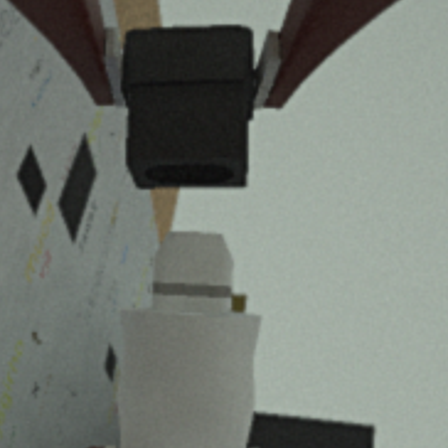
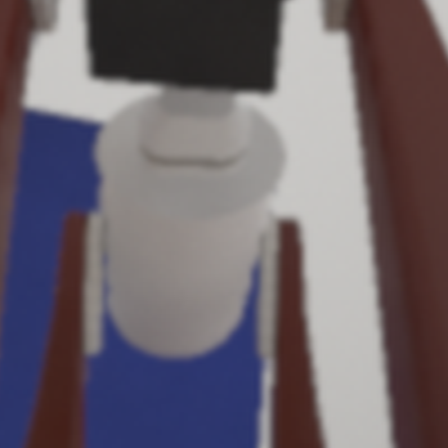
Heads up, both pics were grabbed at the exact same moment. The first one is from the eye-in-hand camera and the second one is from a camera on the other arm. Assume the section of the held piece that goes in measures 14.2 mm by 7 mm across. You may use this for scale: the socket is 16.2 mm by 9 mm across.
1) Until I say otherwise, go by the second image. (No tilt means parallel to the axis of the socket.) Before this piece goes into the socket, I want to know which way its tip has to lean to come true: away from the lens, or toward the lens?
Away from the lens
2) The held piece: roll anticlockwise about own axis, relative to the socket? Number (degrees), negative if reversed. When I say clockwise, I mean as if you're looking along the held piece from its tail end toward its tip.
-5
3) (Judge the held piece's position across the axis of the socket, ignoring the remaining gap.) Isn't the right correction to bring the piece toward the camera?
Yes
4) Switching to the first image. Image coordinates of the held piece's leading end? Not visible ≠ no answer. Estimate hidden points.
[195, 232]
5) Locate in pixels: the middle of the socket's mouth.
[188, 174]
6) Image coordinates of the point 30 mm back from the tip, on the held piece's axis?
[186, 396]
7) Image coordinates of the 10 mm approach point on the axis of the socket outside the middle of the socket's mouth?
[188, 225]
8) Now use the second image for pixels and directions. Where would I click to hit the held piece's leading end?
[197, 101]
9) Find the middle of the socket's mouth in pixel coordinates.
[187, 45]
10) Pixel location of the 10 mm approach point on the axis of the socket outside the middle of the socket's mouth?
[186, 102]
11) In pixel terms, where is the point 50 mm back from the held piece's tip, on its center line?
[181, 247]
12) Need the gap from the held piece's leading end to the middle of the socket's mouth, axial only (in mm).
11.0 mm
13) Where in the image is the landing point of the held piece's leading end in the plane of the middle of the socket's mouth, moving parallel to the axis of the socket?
[198, 37]
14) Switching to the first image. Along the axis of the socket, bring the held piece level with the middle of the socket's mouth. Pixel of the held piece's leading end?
[196, 177]
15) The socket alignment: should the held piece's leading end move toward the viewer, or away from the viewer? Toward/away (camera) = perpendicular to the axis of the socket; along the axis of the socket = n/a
toward
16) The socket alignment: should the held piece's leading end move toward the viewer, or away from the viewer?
toward
